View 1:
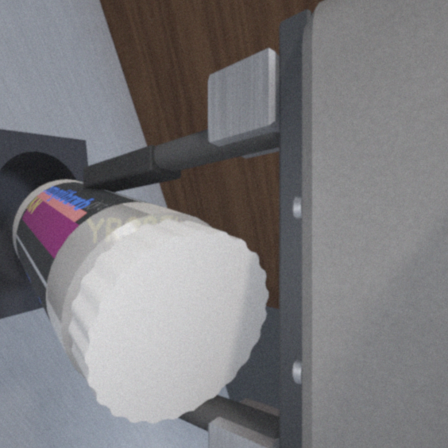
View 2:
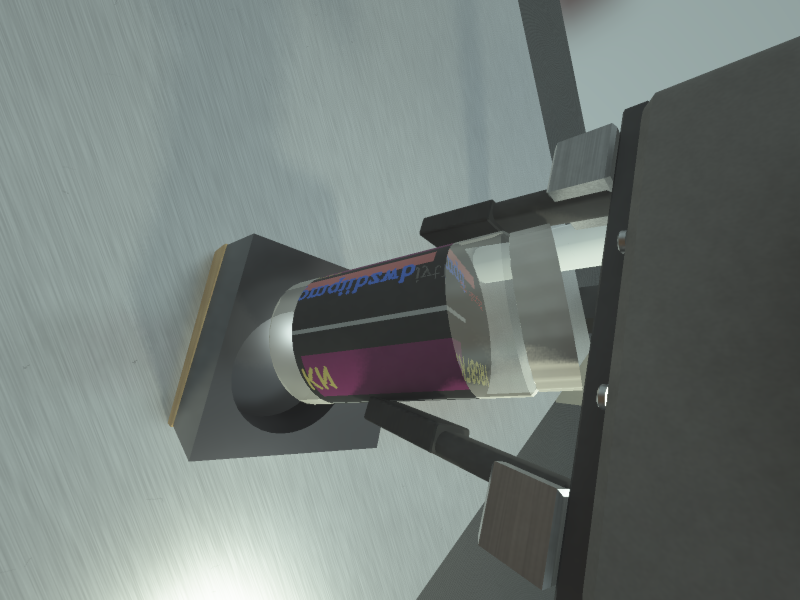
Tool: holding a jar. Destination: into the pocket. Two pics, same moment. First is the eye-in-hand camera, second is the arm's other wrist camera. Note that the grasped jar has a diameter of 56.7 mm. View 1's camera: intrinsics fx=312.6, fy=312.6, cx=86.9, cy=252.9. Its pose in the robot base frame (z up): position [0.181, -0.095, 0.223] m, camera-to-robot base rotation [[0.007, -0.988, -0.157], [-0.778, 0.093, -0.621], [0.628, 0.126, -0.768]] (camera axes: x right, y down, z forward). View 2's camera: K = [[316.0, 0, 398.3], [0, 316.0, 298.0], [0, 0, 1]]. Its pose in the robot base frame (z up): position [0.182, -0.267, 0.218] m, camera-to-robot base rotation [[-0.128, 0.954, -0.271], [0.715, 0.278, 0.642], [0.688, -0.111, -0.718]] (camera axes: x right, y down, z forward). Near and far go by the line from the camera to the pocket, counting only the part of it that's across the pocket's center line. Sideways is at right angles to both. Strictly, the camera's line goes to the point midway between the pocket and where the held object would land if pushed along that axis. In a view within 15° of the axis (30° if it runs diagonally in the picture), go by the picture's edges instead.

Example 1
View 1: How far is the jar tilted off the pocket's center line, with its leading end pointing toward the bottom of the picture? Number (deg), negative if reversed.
-14

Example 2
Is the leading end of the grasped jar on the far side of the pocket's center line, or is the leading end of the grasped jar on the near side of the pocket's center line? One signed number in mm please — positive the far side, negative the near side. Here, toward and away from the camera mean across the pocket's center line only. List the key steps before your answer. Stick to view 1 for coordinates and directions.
View 1: leading end at (64, 231), pocket at (42, 204)
View 2: leading end at (315, 341), pocket at (297, 371)
Let g be the gap along the axis, d the offset away from view 1's camera, and s the offset downward in view 1
s ≈ 16.9 mm
In view 1 it looks 7.8 mm out along the axis: 0.52 g + 0.85 d - 0.07 s = 7.8
In view 2 it looks 1.2 mm out along the axis: 0.46 g - 0.84 d - 0.3 s = 1.2
Solving: g = 15.6 mm, d = 1.1 mm
Answer: 1.1

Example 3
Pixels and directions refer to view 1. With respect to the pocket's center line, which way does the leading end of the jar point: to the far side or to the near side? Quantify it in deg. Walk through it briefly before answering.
Leading end at (64, 231)
50 mm back along its center line: (99, 261)
If it were straight, that would be at (130, 225)
The difference has a component of 29.2 px to the near side
At about 1.76 px/mm, that's 29.2 / 1.76 = 16.6 mm
Its rear end leans asin(16.6 / 50) = 19° that way, so its leading end points to the far side
Answer: 19° to the far side
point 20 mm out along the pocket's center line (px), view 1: (61, 200)
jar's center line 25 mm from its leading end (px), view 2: (358, 334)
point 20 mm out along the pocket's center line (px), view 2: (315, 379)
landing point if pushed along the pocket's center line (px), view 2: (300, 337)
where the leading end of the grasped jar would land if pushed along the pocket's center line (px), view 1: (49, 233)
